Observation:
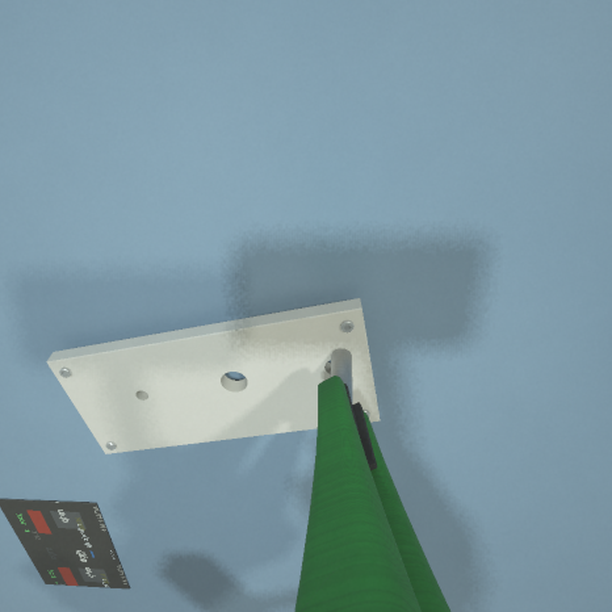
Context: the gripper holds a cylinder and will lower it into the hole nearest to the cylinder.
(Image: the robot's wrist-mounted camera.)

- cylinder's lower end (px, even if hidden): (341, 355)
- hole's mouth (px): (334, 367)
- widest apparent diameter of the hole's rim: 21 px
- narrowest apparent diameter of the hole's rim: 16 px
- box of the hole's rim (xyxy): [324, 359, 345, 374]
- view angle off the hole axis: 40 deg
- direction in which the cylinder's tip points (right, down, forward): [0.15, -0.59, 0.79]
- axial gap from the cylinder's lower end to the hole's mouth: 0.4 mm
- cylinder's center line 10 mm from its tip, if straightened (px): (343, 374)
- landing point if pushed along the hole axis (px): (341, 354)
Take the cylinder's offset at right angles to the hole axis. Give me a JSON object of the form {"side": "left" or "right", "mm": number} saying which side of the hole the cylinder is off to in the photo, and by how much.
{"side": "right", "mm": 2.6}
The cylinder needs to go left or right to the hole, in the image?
Left
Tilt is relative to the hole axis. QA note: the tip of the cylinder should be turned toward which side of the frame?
Left
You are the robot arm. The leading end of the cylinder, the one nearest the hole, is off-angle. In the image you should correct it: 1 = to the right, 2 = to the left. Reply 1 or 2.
2
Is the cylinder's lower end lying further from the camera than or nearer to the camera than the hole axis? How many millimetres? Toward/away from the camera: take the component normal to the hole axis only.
5.4 mm nearer
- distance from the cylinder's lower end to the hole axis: 6.0 mm
